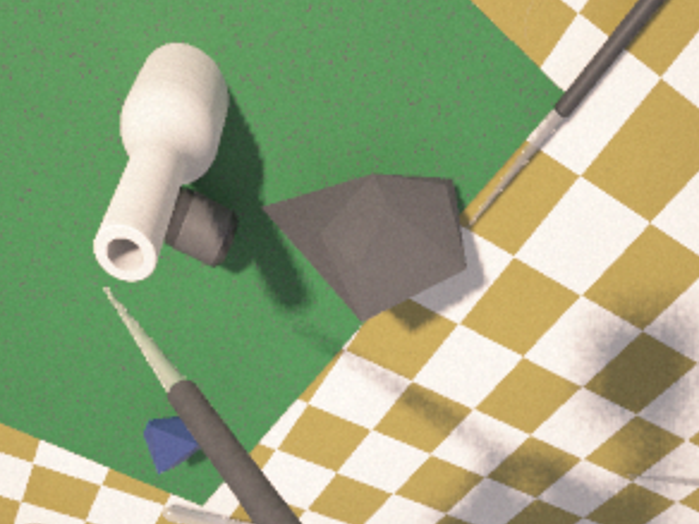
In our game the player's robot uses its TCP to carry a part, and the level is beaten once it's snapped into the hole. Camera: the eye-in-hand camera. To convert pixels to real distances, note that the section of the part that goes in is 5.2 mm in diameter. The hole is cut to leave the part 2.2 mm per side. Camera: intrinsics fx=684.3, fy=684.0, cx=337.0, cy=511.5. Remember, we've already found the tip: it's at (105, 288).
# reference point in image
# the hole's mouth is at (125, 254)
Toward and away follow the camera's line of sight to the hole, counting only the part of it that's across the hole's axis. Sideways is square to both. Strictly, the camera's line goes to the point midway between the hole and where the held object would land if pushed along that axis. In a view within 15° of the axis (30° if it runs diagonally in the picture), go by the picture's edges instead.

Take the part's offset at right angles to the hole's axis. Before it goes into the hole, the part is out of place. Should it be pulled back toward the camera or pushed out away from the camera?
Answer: Pulled back
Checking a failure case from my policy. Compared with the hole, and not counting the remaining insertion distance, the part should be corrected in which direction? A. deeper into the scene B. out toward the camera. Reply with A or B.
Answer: B
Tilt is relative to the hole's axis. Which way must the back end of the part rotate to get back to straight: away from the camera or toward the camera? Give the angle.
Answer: Away from the camera, 21°
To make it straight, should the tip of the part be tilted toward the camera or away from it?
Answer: The tip should be tilted 21° toward the camera.
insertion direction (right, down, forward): [0.00, -0.77, 0.63]
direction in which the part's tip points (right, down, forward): [-0.51, -0.62, 0.60]
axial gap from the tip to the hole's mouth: 9 mm
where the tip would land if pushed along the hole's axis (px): (113, 269)
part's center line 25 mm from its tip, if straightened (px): (83, 348)
